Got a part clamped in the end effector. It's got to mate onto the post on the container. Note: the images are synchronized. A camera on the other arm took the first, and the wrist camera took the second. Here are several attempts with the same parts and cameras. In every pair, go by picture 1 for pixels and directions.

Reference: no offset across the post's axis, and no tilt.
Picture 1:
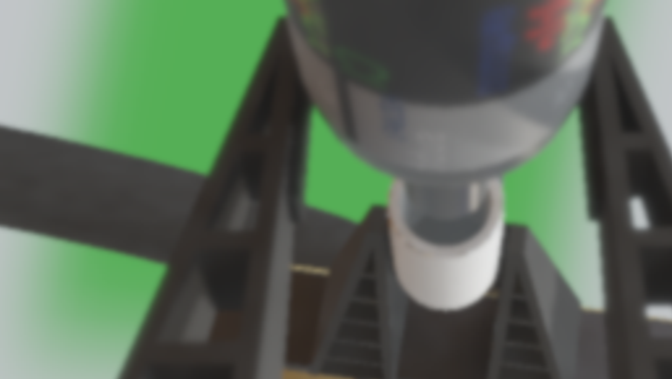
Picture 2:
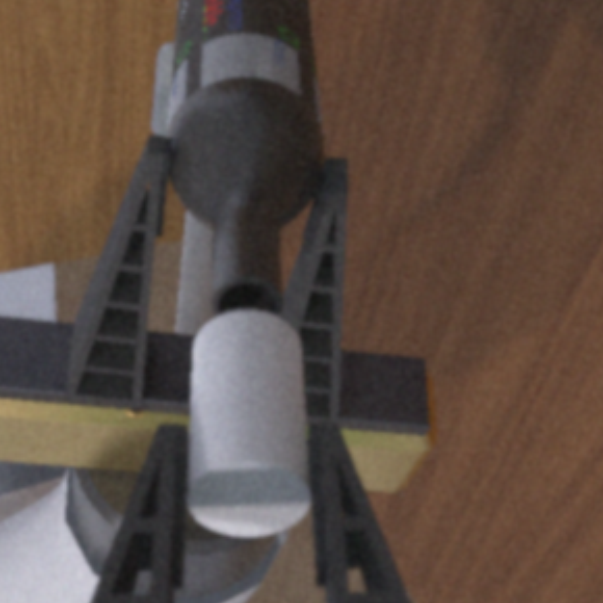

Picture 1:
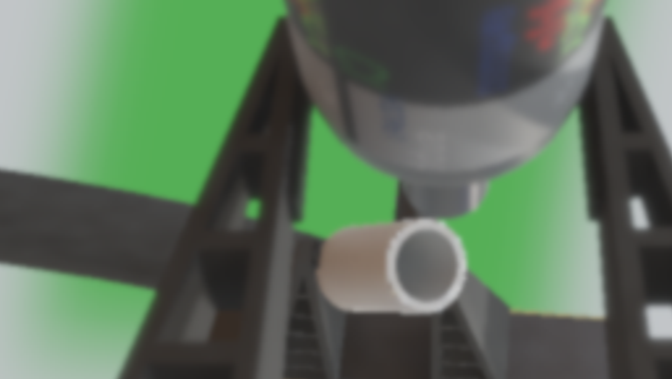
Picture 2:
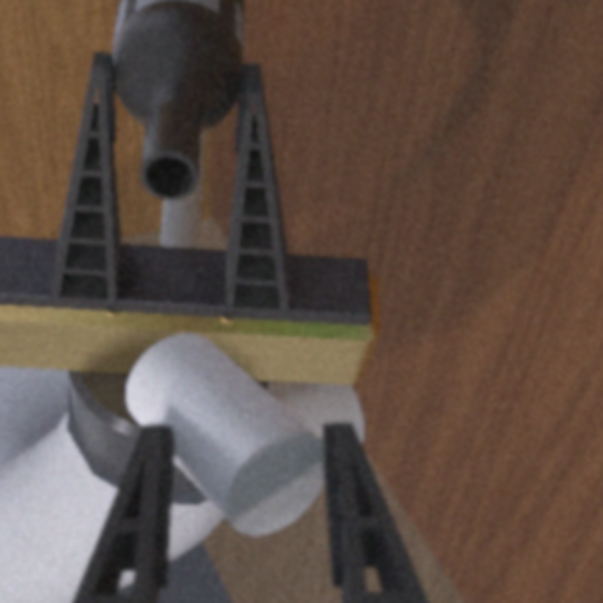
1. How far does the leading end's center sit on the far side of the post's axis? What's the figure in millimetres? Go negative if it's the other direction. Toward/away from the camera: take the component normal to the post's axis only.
5.1

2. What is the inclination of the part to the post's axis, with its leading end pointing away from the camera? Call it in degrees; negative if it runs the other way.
-16

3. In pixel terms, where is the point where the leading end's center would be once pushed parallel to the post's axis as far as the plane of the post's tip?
(420, 143)

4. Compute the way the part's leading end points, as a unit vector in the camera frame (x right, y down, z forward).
[0.54, -0.17, -0.82]
